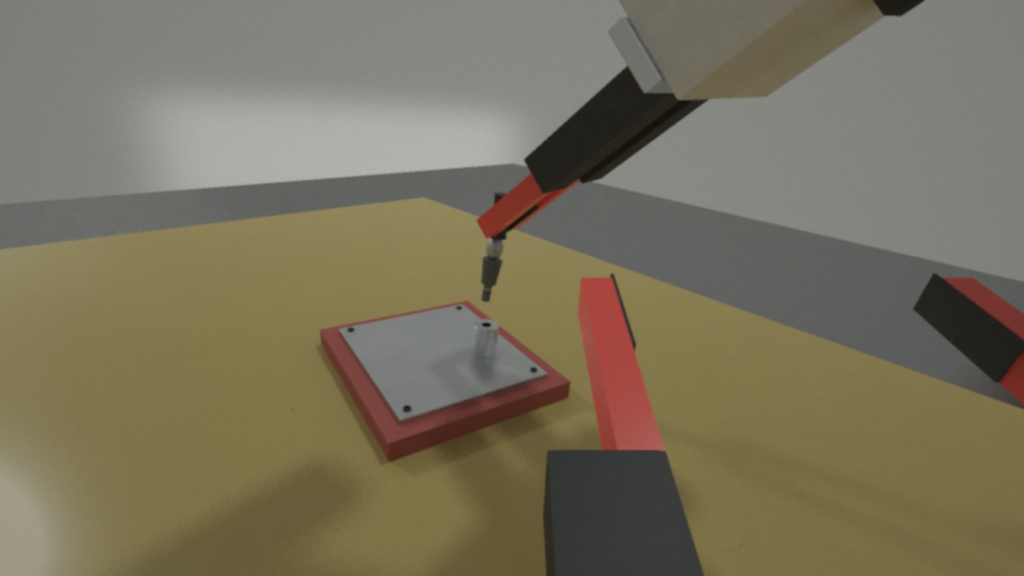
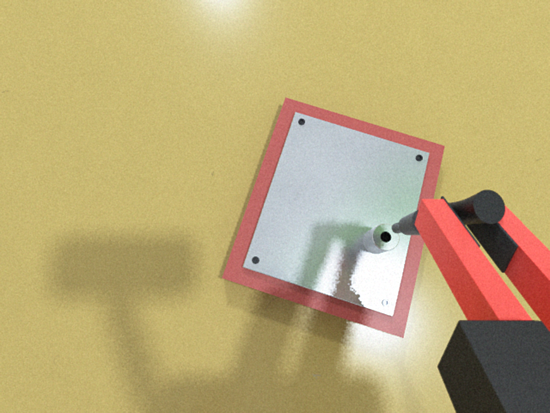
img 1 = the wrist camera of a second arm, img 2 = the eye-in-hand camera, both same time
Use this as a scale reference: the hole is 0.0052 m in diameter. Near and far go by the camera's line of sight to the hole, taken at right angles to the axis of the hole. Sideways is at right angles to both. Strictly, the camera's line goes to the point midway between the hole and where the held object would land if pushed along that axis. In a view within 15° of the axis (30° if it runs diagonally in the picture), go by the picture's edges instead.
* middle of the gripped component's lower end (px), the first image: (485, 300)
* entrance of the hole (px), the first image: (486, 324)
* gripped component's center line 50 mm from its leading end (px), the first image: (501, 210)
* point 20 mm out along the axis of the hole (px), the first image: (488, 291)
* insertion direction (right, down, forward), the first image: [-0.07, 0.92, 0.39]
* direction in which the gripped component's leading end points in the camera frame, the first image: [-0.18, 0.92, 0.35]
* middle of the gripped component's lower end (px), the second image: (396, 228)
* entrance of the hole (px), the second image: (385, 236)
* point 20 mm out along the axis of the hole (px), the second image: (401, 230)
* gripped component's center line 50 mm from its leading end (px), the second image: (470, 211)
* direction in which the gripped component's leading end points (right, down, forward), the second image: [-0.13, 0.17, 0.98]
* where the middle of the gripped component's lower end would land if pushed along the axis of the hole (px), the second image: (385, 233)
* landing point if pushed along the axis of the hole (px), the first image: (484, 323)

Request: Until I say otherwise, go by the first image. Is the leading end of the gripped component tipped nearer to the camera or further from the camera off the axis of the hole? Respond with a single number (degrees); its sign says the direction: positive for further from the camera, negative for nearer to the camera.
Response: -2

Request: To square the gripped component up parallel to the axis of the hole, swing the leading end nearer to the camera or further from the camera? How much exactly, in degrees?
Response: further, 2°

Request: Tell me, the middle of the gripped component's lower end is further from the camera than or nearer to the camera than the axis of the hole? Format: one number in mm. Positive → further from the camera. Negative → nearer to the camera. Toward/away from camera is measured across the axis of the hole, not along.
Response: 1.2

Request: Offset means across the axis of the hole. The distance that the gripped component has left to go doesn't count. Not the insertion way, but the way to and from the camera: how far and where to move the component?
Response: 1.2 mm closer to the camera

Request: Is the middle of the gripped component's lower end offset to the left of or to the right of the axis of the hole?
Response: left

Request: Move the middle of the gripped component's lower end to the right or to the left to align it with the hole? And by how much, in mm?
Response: right, 1.3 mm

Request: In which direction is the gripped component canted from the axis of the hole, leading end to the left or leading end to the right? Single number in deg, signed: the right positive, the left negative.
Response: -7

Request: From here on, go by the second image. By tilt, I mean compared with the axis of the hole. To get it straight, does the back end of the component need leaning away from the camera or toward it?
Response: Toward the camera

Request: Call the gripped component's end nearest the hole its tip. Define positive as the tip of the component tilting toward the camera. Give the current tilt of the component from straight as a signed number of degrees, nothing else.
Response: 4
